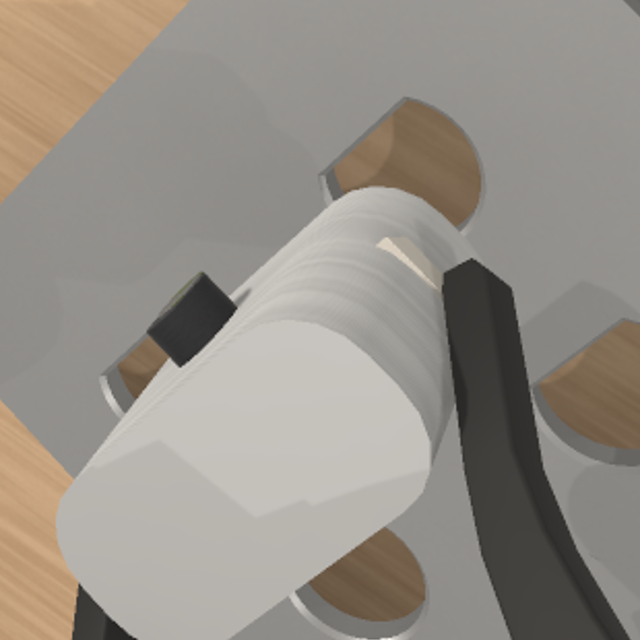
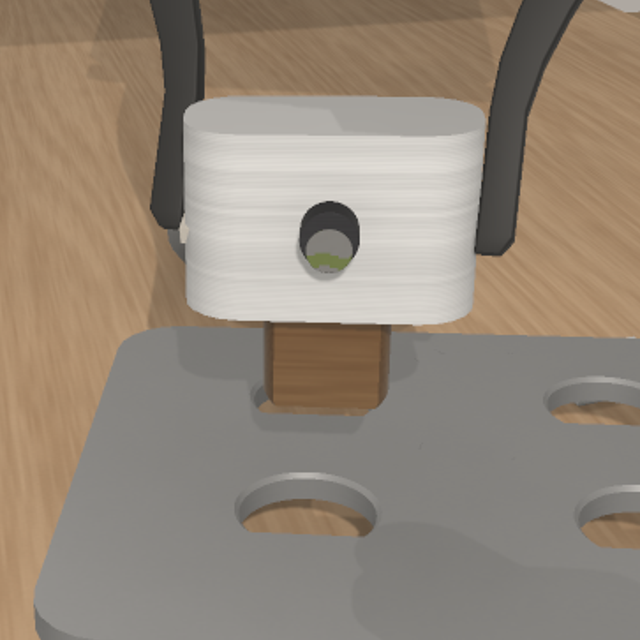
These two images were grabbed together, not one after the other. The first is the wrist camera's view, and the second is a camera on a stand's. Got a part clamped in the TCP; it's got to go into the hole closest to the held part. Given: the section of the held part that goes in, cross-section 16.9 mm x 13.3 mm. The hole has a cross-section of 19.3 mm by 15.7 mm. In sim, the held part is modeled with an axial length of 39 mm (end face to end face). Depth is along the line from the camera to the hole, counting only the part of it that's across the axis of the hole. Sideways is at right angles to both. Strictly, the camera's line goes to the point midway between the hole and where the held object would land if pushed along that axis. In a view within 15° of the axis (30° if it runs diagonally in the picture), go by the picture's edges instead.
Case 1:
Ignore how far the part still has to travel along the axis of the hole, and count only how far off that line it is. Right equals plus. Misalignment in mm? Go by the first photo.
1.7 mm

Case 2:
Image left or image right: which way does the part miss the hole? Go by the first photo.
Image right

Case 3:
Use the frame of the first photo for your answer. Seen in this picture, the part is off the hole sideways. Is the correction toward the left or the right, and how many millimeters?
Toward the left, 1.7 mm

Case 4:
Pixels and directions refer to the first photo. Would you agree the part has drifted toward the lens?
No
